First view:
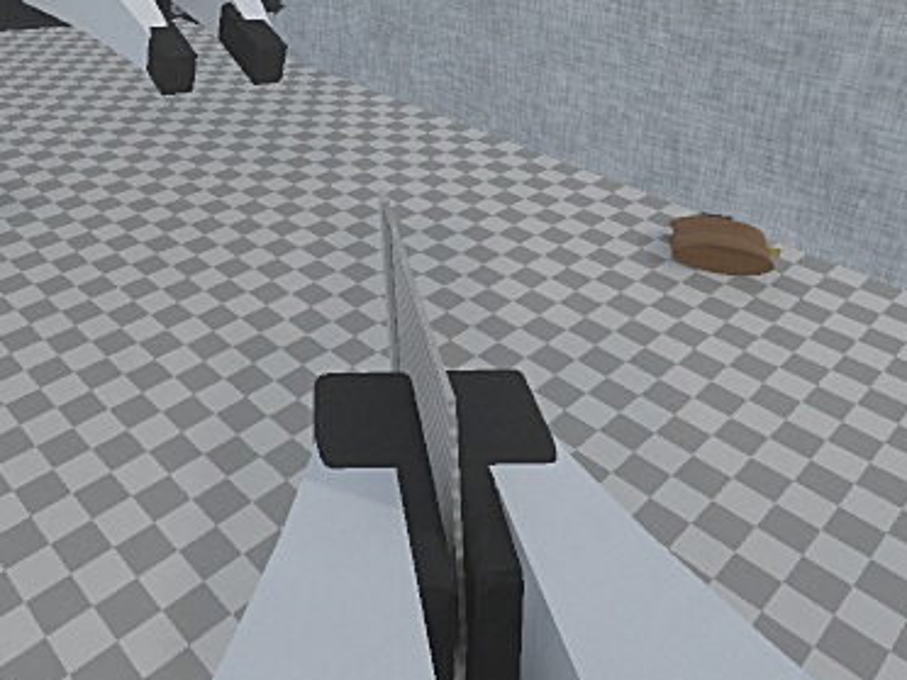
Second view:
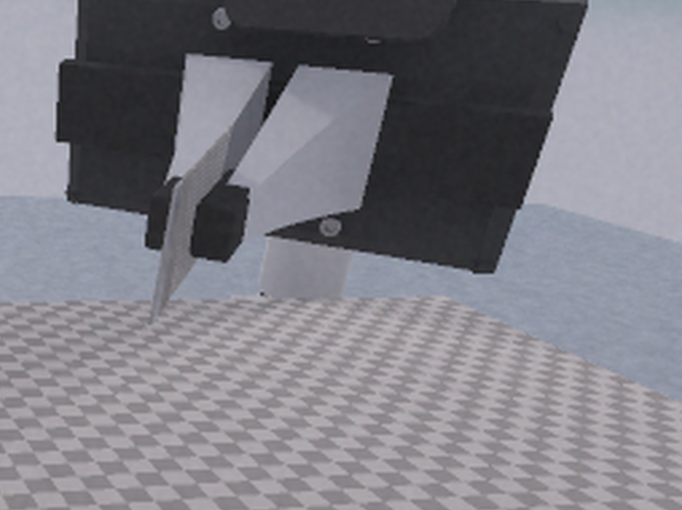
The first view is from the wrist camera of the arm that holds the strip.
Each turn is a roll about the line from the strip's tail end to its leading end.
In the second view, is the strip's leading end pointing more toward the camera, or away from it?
Toward
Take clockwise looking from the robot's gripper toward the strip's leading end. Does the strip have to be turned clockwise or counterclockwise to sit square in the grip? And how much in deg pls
Clockwise, 3°
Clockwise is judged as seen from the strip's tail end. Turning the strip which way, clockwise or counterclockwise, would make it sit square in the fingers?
Clockwise
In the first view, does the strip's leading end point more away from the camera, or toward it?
Away
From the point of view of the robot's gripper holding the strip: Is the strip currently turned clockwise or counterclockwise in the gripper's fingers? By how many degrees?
Counterclockwise, 3°
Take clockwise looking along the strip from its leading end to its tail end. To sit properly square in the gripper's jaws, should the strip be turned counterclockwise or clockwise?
Counterclockwise
